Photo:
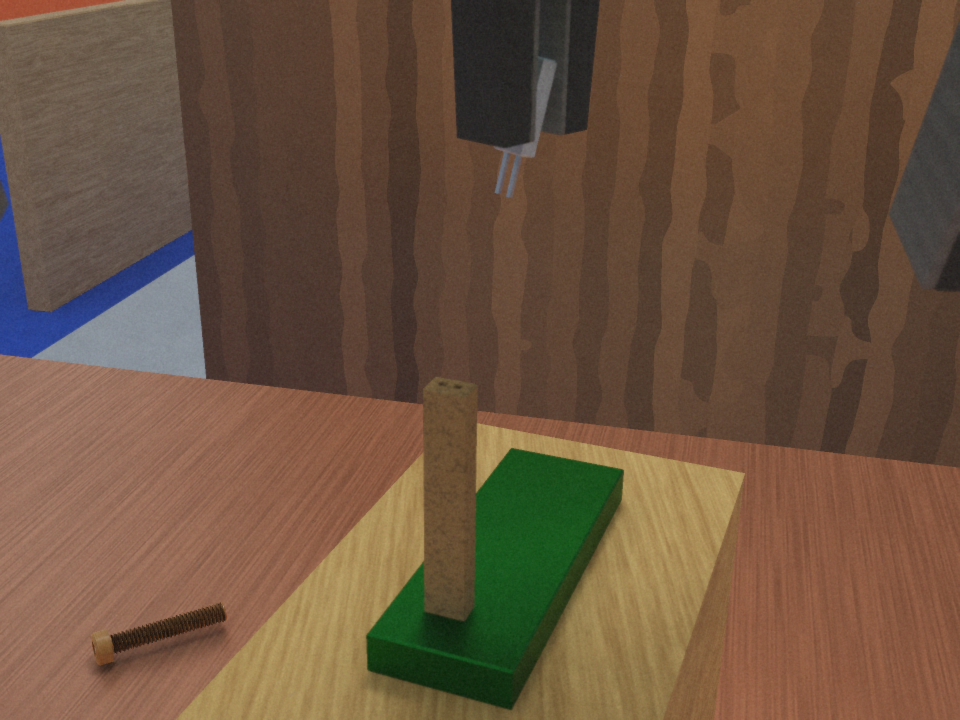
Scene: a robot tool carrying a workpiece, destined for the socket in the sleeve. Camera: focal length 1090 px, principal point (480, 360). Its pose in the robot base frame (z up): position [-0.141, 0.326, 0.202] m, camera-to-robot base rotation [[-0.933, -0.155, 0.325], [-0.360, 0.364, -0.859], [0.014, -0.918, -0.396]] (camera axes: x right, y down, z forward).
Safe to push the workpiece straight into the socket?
Not yet. Swing the workpiece's top 12° left and 8° toward the camera, pivoting on its tip. Twist it 22° counterclockwise, as seen from its top. Shift the workpiece 8.1 mm left and 21.8 mm toward the camera. Then push it straight in.

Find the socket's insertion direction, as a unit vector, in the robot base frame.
[0.00, 0.00, -1.00]

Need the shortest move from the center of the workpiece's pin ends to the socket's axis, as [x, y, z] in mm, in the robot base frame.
[-0.2, 23.3, 0.0]

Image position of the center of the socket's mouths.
(450, 385)

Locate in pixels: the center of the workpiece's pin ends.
(503, 195)

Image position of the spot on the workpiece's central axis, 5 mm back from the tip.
(510, 165)

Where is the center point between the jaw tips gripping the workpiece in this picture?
(523, 133)

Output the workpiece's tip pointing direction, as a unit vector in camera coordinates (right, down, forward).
[-0.23, 0.94, 0.26]

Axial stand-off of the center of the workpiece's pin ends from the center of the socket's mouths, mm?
24.7 mm

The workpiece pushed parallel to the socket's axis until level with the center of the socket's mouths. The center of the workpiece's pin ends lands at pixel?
(500, 333)
